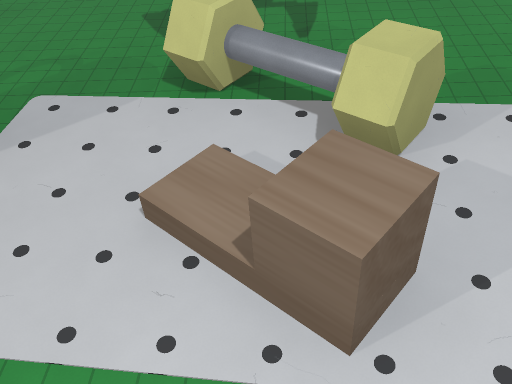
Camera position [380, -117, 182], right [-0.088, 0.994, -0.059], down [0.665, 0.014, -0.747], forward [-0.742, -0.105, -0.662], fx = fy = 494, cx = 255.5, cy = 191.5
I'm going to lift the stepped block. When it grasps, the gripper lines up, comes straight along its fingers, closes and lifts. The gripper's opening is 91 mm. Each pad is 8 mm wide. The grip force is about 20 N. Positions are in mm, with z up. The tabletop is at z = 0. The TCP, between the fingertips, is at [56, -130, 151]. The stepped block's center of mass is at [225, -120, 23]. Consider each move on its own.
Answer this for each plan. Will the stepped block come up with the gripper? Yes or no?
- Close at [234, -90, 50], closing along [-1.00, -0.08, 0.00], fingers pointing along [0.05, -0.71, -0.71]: No
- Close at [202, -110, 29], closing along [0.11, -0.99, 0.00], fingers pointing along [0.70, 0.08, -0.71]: No
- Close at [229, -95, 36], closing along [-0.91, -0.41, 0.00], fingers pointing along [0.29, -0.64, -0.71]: Yes
